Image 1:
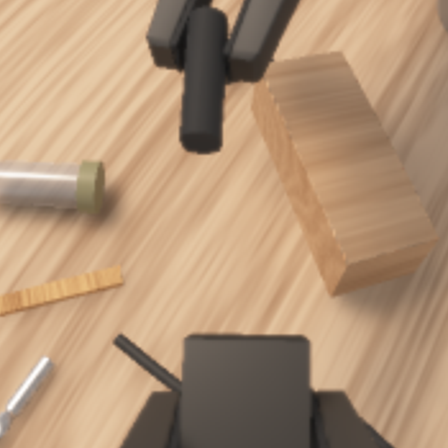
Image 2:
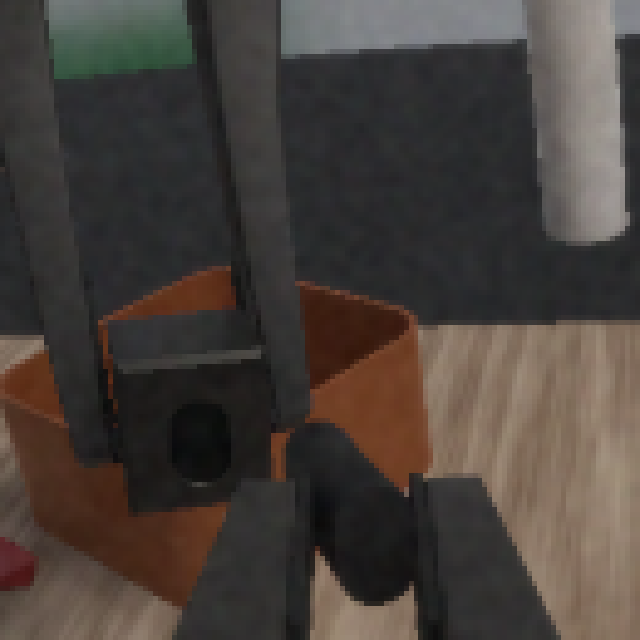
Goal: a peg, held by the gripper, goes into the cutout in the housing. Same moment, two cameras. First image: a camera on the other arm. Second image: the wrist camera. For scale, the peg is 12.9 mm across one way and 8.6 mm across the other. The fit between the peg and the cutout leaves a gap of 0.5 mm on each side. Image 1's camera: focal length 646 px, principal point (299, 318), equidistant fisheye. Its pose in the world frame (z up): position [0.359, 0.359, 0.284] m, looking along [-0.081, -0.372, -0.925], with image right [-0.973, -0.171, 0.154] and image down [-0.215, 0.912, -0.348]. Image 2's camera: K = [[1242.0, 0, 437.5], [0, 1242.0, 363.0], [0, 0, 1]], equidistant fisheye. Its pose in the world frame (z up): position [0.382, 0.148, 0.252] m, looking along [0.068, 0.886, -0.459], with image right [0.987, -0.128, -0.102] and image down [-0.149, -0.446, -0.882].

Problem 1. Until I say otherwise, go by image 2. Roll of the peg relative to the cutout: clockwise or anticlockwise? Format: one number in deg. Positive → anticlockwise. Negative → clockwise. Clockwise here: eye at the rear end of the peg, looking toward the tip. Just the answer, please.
-1

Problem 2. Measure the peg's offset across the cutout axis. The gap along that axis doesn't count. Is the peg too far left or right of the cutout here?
right

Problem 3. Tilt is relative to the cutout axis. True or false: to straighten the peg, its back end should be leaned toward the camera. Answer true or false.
false

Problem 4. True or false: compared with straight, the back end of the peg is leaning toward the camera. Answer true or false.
true

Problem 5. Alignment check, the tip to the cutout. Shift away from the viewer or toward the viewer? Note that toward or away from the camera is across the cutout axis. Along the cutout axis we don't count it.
Away

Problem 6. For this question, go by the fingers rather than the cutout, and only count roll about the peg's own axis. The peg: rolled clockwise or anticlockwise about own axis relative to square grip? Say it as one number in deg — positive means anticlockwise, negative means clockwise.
2
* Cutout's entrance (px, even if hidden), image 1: (247, 346)
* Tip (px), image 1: (200, 143)
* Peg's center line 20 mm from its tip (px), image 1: (206, 60)
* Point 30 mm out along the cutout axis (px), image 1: (251, 211)
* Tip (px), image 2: (318, 470)
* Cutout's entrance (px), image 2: (201, 443)
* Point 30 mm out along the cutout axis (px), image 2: (227, 522)
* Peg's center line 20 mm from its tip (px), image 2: (353, 517)
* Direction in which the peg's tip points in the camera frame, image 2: [-0.29, -0.17, 0.94]
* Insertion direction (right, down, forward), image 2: [-0.29, -0.29, 0.91]
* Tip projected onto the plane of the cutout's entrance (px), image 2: (264, 372)
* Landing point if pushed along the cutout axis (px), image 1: (189, 335)

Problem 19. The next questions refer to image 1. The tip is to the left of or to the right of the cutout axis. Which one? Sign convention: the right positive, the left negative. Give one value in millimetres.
-12

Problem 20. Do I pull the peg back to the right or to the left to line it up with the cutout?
right
